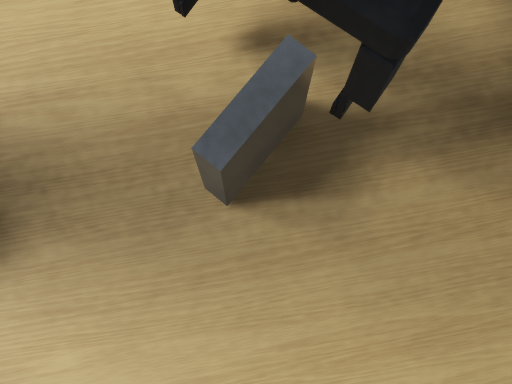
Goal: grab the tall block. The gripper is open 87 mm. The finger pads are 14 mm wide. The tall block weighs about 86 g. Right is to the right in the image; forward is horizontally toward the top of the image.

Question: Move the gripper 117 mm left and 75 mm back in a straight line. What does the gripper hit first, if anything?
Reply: The tall block
